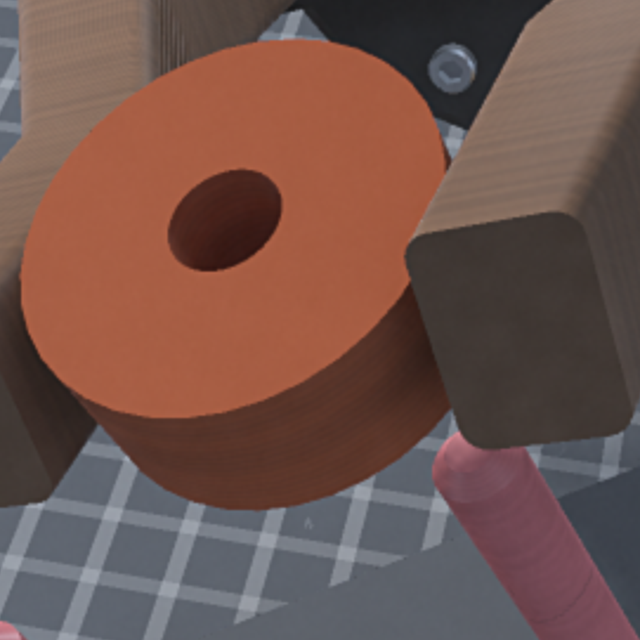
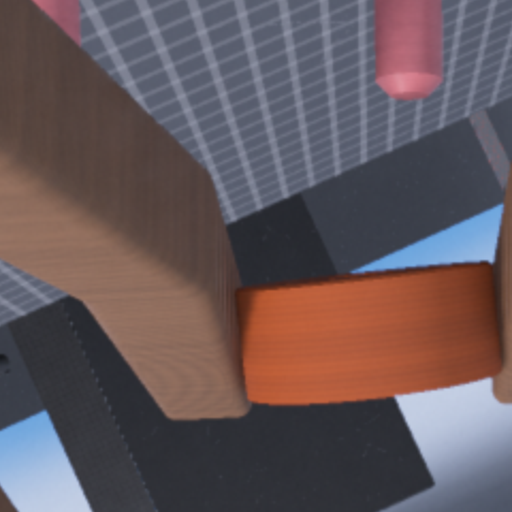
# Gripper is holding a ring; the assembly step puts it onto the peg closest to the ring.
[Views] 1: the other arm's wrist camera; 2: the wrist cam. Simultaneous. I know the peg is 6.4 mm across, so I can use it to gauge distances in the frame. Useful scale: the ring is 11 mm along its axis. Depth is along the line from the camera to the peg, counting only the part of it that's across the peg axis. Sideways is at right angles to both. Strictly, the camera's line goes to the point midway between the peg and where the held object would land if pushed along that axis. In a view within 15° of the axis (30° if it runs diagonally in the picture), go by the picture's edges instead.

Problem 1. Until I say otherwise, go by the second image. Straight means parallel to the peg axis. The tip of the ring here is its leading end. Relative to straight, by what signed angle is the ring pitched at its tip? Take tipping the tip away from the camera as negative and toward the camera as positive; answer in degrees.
+5°
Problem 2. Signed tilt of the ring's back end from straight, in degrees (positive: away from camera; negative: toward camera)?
+5°
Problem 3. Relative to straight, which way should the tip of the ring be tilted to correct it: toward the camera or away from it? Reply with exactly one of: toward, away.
away
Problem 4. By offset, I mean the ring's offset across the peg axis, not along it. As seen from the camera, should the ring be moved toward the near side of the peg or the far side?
near
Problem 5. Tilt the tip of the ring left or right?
Right
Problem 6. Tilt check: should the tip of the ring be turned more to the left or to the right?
right
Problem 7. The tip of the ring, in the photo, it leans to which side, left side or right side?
left
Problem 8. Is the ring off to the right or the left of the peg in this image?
The left
